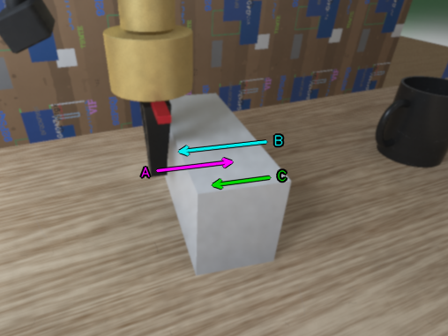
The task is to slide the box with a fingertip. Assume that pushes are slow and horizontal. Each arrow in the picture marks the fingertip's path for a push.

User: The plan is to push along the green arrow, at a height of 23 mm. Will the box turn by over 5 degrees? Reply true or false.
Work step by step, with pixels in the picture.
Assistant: The push goes from [269, 177] to [213, 184].
In the picture, it goes mostly left.
The center of mass is at [207, 168]. Projected to the push's height, it's at [206, 186].
The push's line passes through the center of mass.
Pushing left, through the center of mass, slides it with almost no turn.
Answer: false
